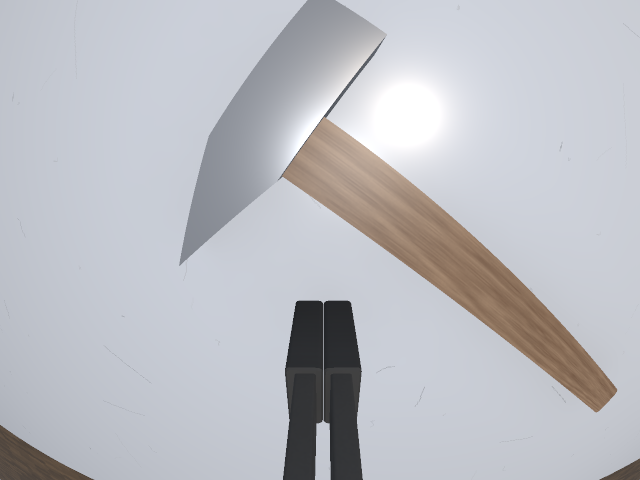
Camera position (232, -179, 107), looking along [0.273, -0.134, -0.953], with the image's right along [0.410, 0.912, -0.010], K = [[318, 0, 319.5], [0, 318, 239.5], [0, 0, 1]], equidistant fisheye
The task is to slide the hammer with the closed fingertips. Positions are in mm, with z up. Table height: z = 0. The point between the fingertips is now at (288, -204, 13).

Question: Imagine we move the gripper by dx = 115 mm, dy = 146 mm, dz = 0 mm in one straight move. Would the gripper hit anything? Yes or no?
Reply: Yes

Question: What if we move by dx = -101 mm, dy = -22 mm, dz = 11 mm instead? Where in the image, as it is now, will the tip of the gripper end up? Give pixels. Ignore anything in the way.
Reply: (117, 87)
